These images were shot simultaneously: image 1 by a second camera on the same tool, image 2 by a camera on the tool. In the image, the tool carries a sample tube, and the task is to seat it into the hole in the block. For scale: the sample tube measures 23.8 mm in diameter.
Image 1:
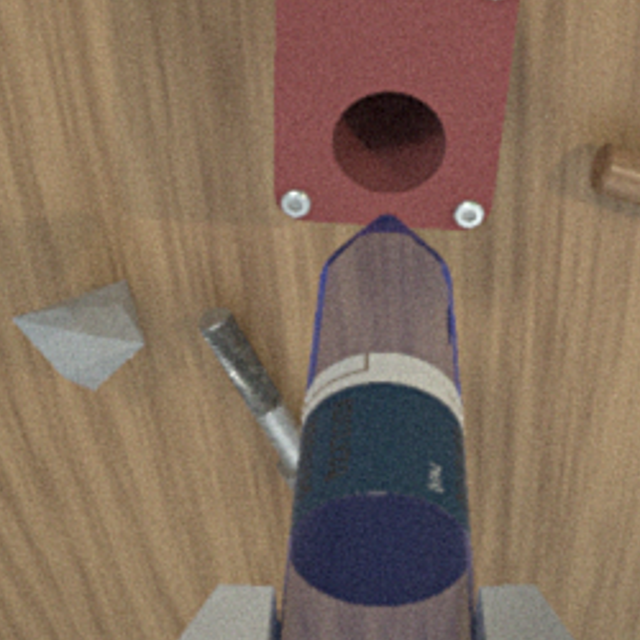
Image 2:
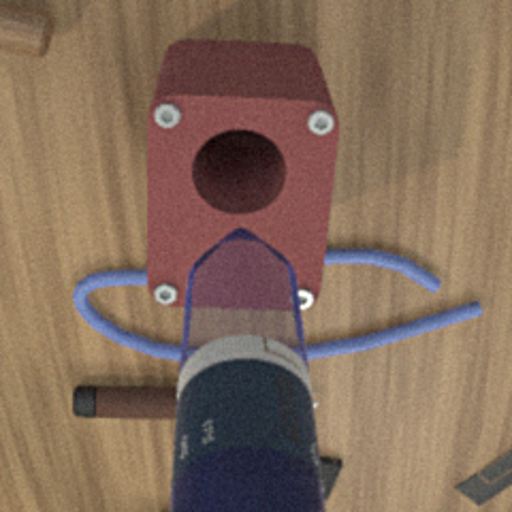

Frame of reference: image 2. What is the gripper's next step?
It's lined up and straight, so slide it straight in.
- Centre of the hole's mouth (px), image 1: (389, 143)
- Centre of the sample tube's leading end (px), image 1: (387, 226)
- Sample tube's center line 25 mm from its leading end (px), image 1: (385, 301)
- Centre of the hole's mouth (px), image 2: (239, 172)
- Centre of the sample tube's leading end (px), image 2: (241, 238)
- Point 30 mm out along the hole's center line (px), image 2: (240, 225)
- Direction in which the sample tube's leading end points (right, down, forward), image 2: [-0.02, -0.51, 0.86]
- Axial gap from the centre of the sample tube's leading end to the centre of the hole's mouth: 36.6 mm
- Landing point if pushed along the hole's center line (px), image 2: (239, 172)
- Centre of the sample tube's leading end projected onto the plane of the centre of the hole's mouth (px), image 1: (388, 143)
